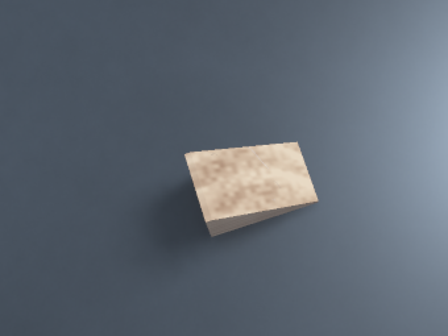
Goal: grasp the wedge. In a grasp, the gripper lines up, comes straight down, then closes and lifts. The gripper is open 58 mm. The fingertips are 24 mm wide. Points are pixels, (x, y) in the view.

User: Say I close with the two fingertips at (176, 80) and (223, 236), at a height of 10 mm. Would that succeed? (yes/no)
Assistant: yes
